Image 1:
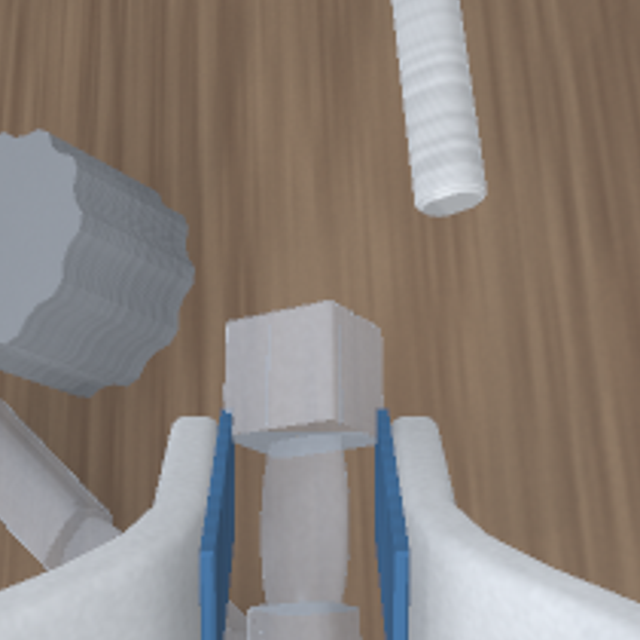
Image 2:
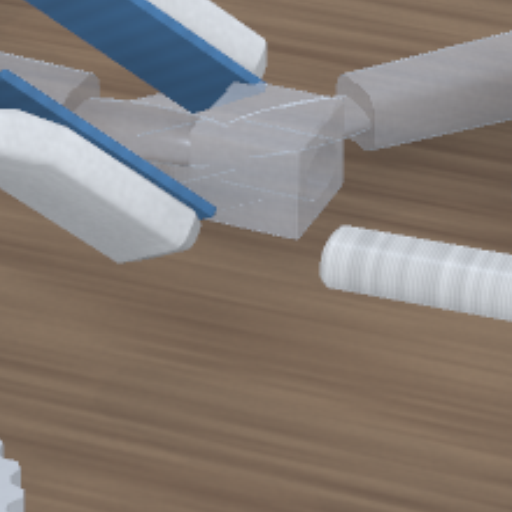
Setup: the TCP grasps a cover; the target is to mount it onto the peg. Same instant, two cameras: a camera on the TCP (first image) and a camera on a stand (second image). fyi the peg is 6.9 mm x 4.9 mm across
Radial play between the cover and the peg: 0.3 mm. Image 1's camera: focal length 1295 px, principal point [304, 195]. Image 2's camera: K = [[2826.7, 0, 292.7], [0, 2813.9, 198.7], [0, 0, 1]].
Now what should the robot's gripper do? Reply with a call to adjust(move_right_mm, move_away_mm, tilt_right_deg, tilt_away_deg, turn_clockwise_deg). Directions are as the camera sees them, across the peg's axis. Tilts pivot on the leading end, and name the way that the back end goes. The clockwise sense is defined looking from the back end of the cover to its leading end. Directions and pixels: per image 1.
adjust(15.0, -9.7, 4, -2, -2)
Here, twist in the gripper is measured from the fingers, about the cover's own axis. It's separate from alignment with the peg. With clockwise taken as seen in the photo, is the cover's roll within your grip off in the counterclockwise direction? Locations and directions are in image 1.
Yes
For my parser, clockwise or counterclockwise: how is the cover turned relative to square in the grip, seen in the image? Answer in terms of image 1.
counterclockwise
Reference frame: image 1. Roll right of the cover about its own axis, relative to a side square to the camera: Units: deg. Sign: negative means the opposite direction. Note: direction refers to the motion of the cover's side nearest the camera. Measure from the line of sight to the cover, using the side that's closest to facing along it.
-32
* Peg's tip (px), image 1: [451, 204]
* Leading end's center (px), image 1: [304, 324]
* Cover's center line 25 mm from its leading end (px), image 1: [304, 590]
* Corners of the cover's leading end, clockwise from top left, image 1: [223, 320], [331, 297], [384, 328], [280, 348]
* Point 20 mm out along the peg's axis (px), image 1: [478, 413]
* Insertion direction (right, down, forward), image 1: [-0.06, -0.89, 0.45]
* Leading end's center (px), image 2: [321, 169]
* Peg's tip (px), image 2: [329, 255]
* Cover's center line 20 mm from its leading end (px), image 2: [138, 130]
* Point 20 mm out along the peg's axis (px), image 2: [128, 218]
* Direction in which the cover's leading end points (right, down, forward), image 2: [0.92, 0.20, -0.34]
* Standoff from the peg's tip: 6.7 mm
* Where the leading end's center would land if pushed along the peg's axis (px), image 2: [385, 180]
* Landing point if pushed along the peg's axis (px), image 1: [300, 262]
